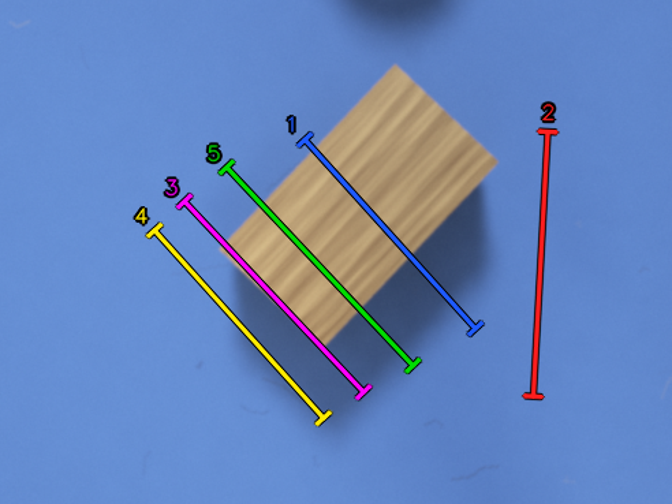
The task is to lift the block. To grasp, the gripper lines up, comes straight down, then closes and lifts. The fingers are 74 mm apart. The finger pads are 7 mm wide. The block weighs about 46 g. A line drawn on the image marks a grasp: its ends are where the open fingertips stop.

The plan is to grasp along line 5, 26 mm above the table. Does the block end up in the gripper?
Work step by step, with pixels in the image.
Open fingertips: [226, 167] and [413, 365]
Way in: clear.
The fingers overlap it by 3 mm from their tips.
Width at the pads: 38 mm
Once gripped, the pads press on it about 5° from head-on.
Weight: about 46 g
Center of mass: [358, 212], 19 mm horizontally from the middle of where it's gripped
The pads can hold that.
Answer: Yes.
